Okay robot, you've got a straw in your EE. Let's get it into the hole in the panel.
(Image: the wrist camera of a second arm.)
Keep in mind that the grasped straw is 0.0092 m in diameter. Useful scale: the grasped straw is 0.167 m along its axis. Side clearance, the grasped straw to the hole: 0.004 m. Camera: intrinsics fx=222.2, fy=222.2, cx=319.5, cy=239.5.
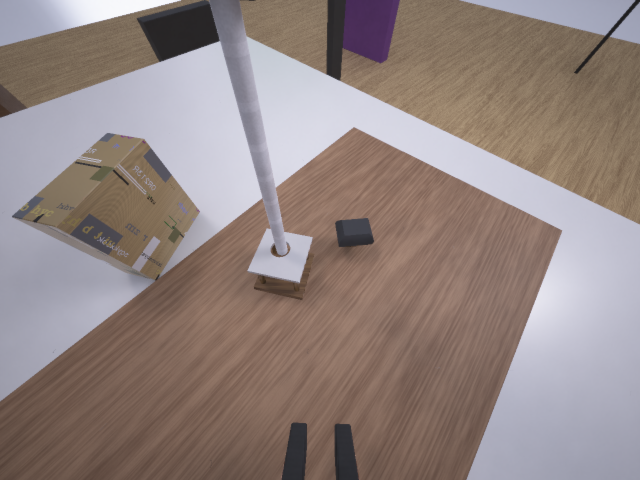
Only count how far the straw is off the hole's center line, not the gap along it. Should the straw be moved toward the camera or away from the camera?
away from the camera

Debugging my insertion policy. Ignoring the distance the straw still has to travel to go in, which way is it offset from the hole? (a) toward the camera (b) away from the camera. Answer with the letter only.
a
